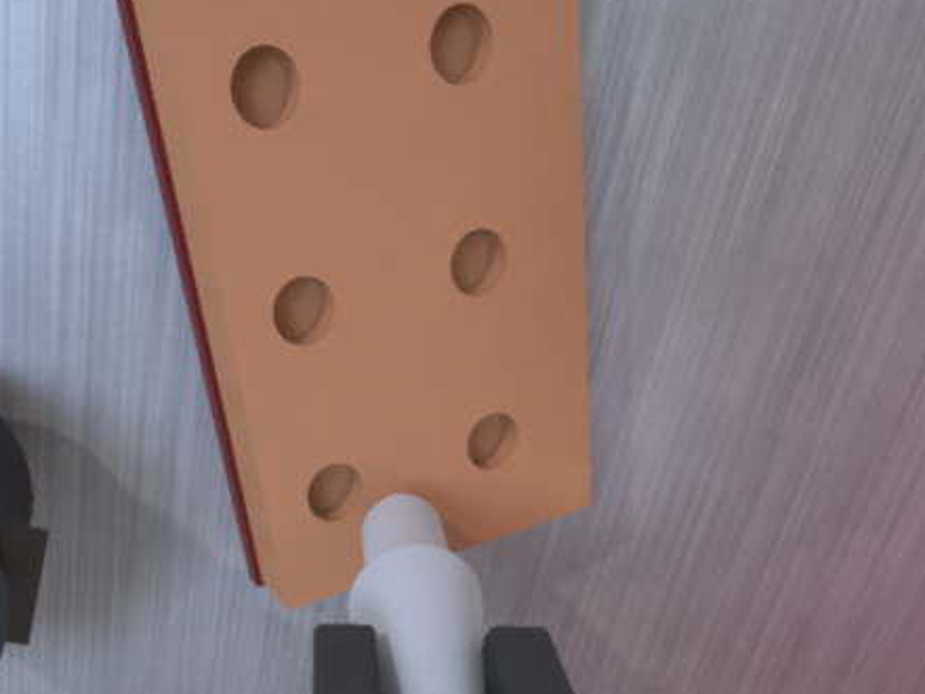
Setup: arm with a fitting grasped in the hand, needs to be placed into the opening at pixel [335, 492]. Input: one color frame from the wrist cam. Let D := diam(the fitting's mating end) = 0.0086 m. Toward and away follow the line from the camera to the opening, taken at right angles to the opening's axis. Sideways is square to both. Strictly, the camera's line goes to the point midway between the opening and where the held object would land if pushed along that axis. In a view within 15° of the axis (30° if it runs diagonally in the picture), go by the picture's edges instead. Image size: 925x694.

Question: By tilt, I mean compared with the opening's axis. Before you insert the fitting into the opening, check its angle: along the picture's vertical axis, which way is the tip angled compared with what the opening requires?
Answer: Up

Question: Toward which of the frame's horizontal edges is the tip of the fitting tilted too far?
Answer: Toward the top edge

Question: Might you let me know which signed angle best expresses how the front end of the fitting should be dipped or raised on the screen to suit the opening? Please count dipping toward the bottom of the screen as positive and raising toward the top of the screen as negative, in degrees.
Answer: +15°

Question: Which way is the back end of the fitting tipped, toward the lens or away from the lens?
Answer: Toward the lens

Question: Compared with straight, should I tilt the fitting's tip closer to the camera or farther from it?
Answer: Closer to the camera.

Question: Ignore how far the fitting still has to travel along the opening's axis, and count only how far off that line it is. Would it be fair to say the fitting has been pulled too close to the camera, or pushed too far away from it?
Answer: pushed

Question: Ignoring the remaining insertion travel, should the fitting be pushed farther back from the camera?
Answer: No.
